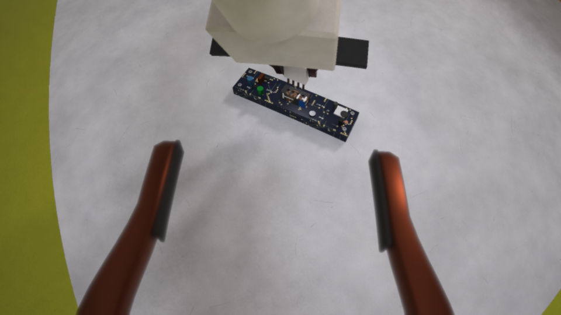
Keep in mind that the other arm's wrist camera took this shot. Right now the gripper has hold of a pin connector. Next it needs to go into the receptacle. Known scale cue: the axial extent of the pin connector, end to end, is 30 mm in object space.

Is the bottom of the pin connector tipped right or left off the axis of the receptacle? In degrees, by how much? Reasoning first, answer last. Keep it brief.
Bottom at [295, 85]
20 mm back along its center line: [296, 70]
If it were straight, that would be at [296, 70]
The difference has a component of 0.0 px right
At about 1.17 px/mm, that's 0.0 / 1.17 = 0.0 mm
Its rear end leans asin(0.0 / 20) = 0° that way
Answer: 0°
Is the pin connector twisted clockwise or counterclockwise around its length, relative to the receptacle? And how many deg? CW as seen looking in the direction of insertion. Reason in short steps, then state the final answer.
Across its bottom, its midline runs from [287, 82] to [304, 89]
Matched to the receptacle, that would run from [287, 82] to [304, 89]
So it's rolled about 0°
Answer: 0°
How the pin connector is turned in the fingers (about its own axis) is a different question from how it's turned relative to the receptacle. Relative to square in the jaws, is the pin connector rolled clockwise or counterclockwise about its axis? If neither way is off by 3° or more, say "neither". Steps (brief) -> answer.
Across its bottom, its midline runs from [287, 82] to [304, 89]
Square in the fingers, that would run from [286, 84] to [305, 87]
So it's rolled about 18° clockwise
Answer: Clockwise
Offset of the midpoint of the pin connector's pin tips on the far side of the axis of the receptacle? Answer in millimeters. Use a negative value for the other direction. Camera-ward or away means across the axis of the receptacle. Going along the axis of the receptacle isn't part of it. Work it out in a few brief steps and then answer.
Bottom at [295, 85], receptacle at [295, 92]
Gap along the axis ≈ 10.0 mm
Pushed straight in, it lands at [295, 92]
Its miss has a component of 0.0 px to the near side
Scale that way ≈ 0.82 px/mm
Offset = 0.0 / 0.82 = 0.0 mm
Answer: 0.0
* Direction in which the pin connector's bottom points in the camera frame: [0.02, 0.45, 0.89]
